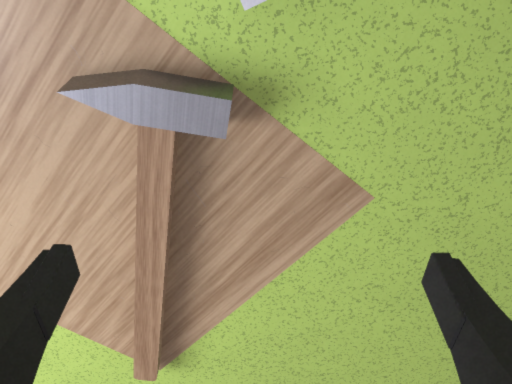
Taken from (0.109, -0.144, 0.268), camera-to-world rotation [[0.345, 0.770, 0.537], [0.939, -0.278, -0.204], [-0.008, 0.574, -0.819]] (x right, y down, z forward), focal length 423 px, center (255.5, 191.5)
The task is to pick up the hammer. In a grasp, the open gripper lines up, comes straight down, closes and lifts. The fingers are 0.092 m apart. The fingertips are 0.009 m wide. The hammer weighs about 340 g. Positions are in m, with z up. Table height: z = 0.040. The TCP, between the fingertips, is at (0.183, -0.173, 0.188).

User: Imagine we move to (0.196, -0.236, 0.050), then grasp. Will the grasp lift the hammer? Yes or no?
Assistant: Yes

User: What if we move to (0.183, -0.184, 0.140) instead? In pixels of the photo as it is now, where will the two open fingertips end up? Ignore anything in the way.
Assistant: (99, 173) and (354, 179)

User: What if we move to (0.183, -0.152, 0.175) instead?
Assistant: (158, 208) and (488, 216)

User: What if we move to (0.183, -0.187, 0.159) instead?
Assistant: (74, 206) and (356, 212)

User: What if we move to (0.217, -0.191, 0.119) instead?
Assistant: (141, 212) and (345, 217)
